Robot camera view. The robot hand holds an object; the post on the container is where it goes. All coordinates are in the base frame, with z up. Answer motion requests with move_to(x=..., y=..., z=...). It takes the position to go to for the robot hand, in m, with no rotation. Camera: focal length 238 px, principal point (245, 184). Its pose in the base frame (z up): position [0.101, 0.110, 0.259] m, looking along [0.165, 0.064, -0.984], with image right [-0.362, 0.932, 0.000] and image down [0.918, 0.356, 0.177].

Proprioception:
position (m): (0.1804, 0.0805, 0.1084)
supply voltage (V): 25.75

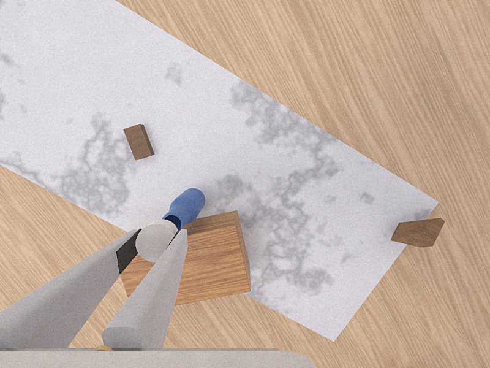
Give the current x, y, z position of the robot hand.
(0.1804, 0.0805, 0.1084)

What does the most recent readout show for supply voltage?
25.75 V

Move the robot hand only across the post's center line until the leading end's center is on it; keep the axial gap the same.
move_to(x=0.1806, y=0.0805, z=0.1084)
